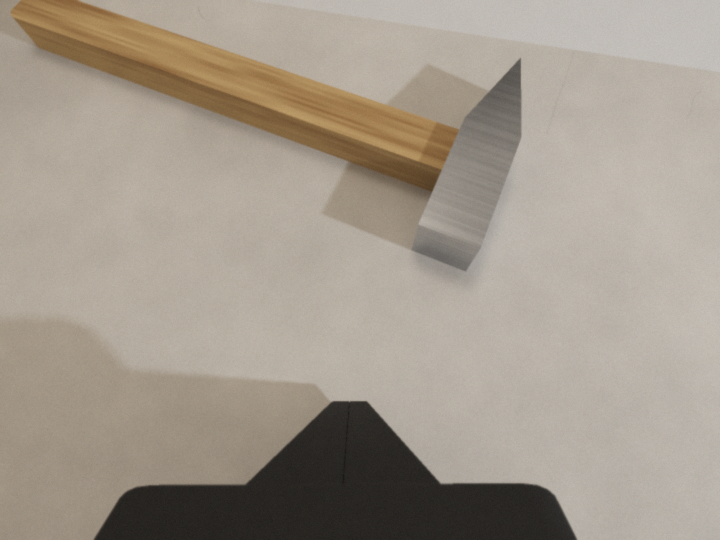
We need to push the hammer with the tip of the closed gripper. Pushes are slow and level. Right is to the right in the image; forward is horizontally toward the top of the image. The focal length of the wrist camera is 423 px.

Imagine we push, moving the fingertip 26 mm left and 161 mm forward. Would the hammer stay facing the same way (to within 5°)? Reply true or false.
false
